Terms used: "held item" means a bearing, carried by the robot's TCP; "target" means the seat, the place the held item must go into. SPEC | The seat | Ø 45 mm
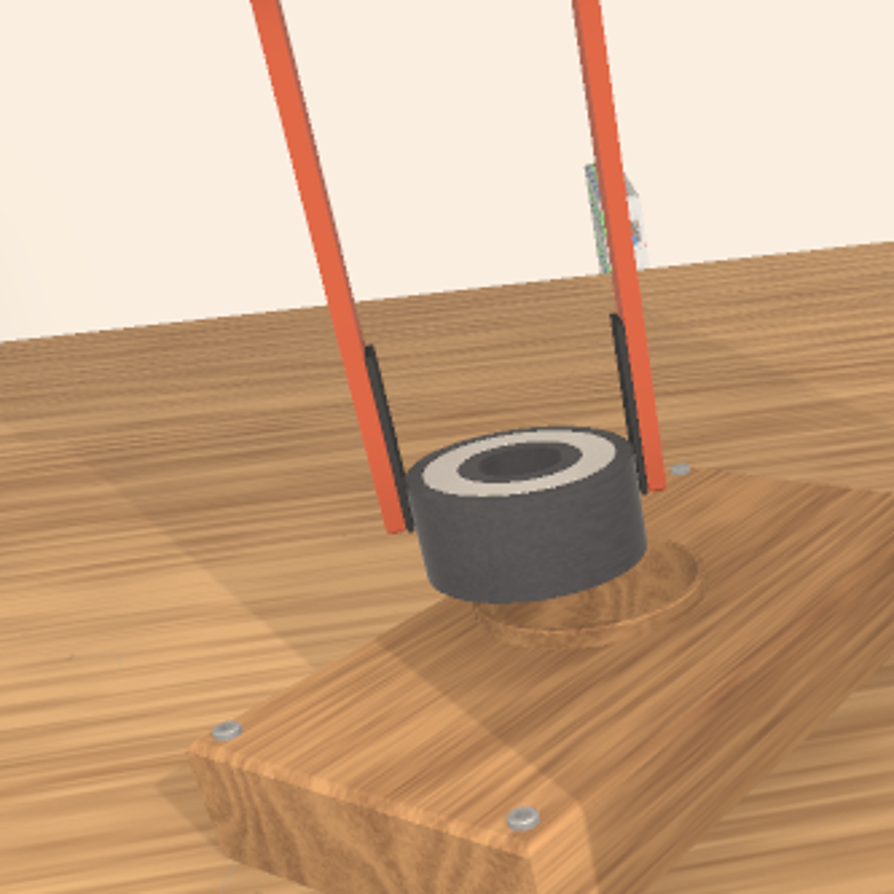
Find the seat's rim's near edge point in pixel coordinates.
[599, 623]
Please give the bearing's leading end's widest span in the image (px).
221 px
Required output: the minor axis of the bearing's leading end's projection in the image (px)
81 px
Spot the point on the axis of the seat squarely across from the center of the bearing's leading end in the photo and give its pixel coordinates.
[584, 551]
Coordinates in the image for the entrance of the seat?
[589, 579]
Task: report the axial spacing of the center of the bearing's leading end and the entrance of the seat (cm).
0.6 cm
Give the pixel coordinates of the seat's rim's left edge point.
[479, 596]
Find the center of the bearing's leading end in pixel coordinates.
[538, 556]
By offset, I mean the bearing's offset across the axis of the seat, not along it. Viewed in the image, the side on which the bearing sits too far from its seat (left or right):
Left
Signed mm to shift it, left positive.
-9 mm
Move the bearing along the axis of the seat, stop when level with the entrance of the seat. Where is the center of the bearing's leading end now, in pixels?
[543, 584]
